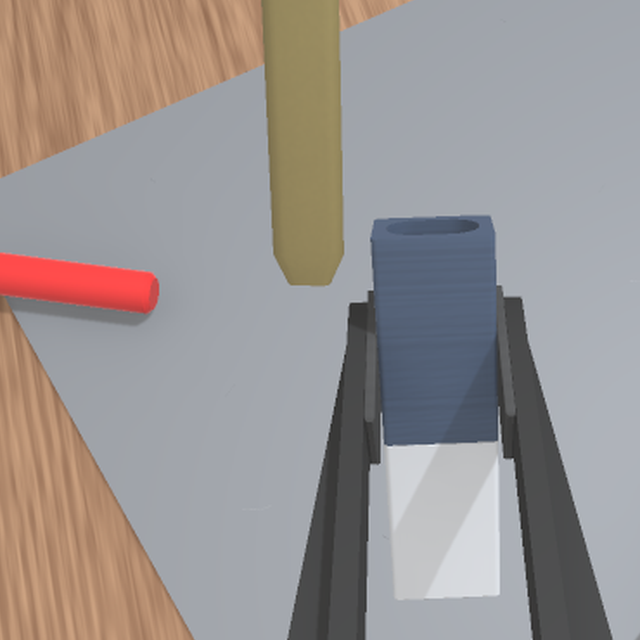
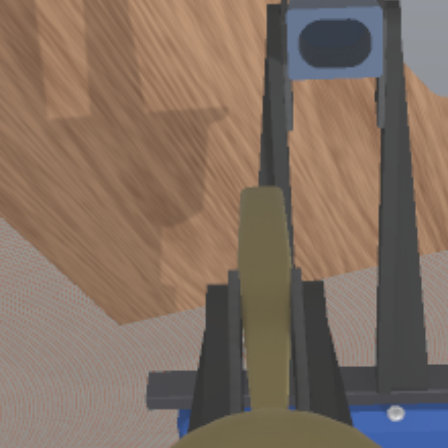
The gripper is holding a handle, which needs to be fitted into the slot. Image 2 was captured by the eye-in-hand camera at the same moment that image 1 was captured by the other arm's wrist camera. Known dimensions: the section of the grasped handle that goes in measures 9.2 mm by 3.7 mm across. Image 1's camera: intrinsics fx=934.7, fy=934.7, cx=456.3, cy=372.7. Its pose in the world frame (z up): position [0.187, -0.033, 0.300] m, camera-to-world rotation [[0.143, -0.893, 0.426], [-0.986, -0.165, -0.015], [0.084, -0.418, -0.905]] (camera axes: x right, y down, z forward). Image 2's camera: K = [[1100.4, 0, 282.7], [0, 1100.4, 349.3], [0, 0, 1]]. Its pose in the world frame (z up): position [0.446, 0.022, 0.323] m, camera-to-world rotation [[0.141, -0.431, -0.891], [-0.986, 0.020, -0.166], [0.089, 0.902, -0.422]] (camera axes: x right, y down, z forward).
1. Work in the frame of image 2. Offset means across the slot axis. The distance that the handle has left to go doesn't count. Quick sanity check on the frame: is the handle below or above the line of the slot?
Below
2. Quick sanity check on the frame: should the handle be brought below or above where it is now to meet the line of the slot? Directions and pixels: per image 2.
Above
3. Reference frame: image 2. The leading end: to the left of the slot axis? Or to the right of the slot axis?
Left
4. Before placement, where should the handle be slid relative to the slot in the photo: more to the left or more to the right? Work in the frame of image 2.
It should be slid more to the right.
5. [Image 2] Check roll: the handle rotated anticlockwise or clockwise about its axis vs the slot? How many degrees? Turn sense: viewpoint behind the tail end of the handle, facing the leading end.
0°
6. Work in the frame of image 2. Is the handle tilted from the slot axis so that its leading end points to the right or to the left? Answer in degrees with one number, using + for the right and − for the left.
-3
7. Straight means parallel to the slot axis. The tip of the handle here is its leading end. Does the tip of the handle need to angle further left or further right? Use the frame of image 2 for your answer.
Further right
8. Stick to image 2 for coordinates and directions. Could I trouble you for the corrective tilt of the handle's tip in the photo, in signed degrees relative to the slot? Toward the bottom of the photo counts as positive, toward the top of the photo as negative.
-2°
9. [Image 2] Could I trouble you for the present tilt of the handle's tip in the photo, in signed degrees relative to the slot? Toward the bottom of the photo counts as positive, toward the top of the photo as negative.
+2°
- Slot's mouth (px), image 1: (432, 226)
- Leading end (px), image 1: (309, 283)
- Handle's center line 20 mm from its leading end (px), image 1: (304, 128)
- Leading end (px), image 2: (261, 191)
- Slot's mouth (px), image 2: (335, 43)
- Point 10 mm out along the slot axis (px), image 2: (335, 50)
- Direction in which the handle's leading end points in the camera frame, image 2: [-0.03, -0.35, 0.94]
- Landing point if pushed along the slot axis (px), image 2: (261, 190)
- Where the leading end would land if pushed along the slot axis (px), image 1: (310, 287)
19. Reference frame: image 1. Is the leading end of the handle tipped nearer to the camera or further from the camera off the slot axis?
Nearer
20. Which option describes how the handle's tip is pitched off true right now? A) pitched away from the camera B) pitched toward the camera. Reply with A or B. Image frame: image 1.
B
